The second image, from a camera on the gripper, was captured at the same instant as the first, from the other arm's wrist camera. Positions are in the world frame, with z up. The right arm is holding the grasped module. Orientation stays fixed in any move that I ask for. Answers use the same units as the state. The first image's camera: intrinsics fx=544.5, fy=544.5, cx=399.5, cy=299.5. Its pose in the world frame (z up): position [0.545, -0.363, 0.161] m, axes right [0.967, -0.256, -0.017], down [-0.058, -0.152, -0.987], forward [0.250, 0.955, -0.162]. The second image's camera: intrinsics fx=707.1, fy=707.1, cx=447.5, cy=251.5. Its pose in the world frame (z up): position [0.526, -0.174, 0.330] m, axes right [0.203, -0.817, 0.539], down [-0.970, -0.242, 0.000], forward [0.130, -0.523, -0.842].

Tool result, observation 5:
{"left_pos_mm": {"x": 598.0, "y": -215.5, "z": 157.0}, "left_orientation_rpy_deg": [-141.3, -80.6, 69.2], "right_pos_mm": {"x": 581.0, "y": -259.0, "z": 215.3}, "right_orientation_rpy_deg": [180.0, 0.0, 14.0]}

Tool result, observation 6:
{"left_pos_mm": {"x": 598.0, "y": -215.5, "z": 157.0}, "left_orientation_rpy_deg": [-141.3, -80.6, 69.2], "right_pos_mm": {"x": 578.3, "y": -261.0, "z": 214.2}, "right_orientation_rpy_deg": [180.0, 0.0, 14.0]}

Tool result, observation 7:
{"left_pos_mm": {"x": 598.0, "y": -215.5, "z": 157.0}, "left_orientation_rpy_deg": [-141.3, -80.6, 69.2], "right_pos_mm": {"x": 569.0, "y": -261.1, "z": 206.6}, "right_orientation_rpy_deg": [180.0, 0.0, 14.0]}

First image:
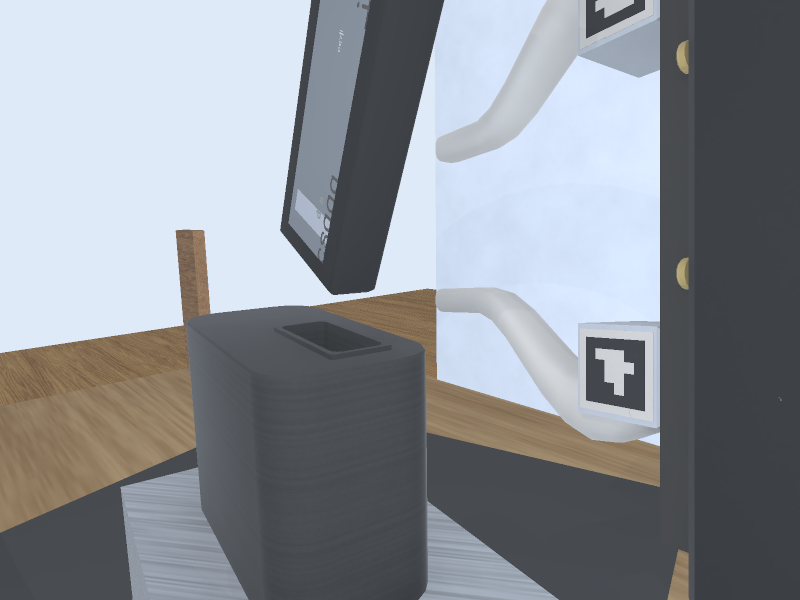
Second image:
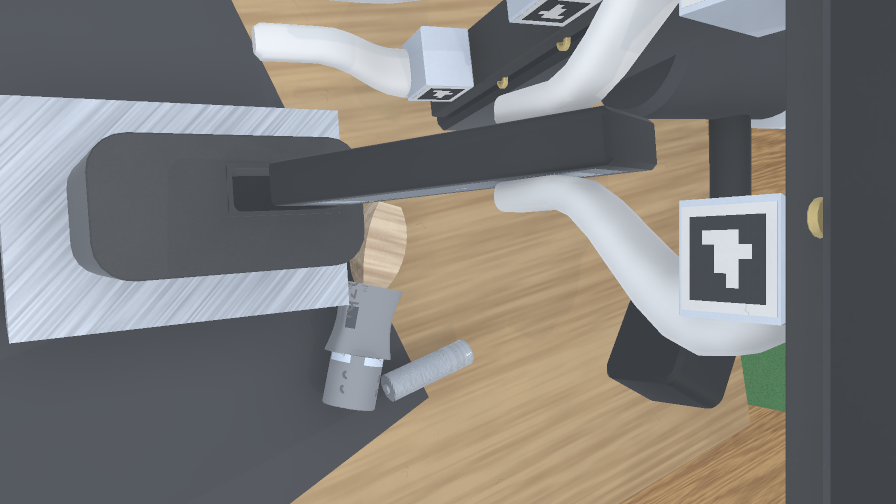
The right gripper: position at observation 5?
{"x": 581.0, "y": -259.0, "z": 215.3}

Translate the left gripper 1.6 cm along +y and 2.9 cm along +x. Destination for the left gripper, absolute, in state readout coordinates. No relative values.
{"x": 627.0, "y": -199.5, "z": 157.0}
